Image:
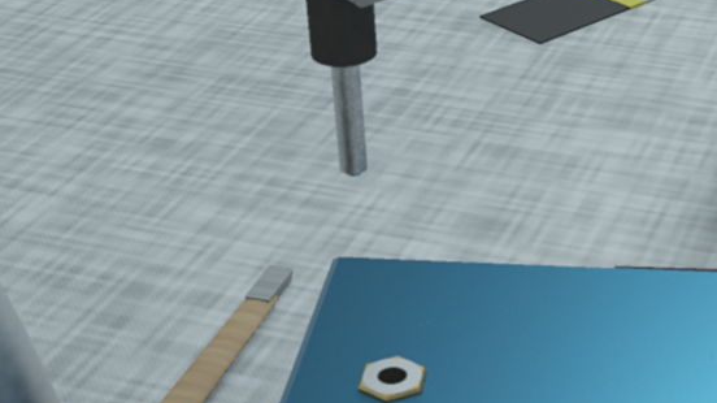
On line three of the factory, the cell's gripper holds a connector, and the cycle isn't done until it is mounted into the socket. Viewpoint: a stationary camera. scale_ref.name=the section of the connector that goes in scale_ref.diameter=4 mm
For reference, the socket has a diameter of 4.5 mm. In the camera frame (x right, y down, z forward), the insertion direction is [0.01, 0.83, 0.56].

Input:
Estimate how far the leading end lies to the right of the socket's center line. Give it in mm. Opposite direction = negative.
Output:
-3.2

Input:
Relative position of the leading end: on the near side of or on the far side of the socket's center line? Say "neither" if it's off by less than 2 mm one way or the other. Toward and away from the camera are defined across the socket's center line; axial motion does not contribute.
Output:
Far side

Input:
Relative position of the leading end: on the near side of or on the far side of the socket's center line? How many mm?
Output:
Far side, 9.5 mm

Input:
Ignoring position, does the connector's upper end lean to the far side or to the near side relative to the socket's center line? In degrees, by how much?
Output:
0°

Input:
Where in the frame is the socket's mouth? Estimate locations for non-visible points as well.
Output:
(392, 375)

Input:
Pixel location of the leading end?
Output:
(353, 171)

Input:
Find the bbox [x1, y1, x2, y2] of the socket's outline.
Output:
[376, 366, 407, 385]

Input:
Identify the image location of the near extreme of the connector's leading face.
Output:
(354, 176)

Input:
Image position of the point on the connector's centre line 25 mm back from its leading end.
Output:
(340, 4)

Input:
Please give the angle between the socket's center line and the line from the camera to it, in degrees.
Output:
54°

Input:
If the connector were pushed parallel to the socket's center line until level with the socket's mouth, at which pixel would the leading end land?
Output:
(368, 340)
